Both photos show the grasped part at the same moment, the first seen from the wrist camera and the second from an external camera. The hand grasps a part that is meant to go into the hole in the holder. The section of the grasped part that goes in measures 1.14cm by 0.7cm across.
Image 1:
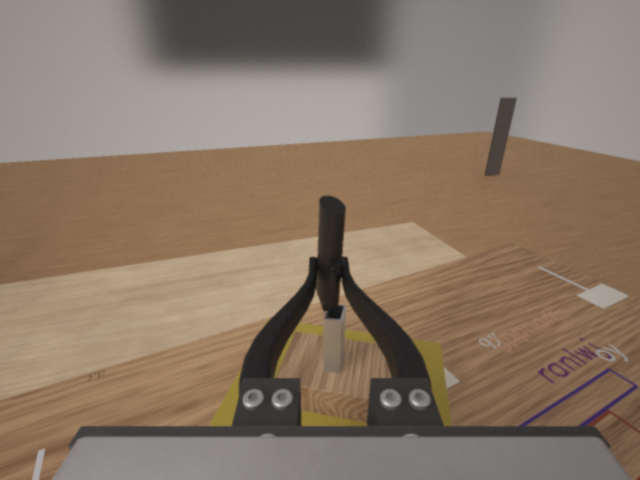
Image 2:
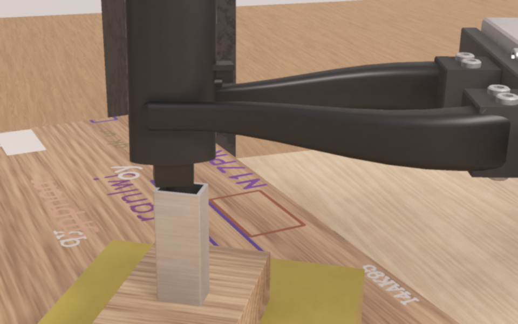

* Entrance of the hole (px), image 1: (335, 311)
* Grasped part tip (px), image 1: (326, 304)
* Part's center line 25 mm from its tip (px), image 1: (328, 265)
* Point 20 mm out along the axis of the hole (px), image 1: (335, 280)
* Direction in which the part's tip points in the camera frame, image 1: [-0.03, 0.89, 0.45]
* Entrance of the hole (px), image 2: (180, 187)
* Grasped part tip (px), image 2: (173, 182)
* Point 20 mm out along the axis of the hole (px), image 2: (179, 125)
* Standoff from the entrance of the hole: 3.4 mm
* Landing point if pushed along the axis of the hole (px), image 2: (173, 193)
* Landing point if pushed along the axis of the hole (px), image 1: (326, 309)
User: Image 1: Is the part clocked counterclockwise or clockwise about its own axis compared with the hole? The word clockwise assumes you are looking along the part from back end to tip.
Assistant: Counterclockwise
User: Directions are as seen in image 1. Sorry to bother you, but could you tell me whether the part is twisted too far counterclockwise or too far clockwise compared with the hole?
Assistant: Counterclockwise
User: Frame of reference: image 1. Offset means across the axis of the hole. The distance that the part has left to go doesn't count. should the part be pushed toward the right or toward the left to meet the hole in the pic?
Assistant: toward the right
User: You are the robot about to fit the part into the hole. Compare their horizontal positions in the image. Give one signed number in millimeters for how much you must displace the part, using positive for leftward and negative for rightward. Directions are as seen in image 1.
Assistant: -4.6 mm
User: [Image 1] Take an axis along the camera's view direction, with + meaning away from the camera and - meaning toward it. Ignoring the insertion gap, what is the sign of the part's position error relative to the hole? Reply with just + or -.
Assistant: +
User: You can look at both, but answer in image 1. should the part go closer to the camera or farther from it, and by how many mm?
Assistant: closer to the camera, 1.5 mm
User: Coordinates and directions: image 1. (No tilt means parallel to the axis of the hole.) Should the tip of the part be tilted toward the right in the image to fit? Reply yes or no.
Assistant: yes
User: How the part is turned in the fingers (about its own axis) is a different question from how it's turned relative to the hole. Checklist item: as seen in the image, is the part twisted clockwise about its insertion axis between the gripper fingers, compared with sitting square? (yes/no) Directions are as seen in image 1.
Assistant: No
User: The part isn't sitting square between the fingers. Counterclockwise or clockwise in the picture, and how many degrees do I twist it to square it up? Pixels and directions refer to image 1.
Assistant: Clockwise, 11.9°
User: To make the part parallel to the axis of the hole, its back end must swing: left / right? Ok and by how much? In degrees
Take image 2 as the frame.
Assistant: 0.9 degrees left
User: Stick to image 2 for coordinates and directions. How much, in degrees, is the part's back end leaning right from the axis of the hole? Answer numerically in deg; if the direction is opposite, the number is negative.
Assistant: 0.9
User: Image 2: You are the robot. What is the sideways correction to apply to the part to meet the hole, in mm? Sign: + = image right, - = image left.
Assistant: +2.2 mm
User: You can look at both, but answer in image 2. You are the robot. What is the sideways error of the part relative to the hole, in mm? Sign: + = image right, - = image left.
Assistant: -2.2 mm
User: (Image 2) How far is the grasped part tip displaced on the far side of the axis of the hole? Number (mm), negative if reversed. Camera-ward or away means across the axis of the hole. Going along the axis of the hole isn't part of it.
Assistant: -4.4
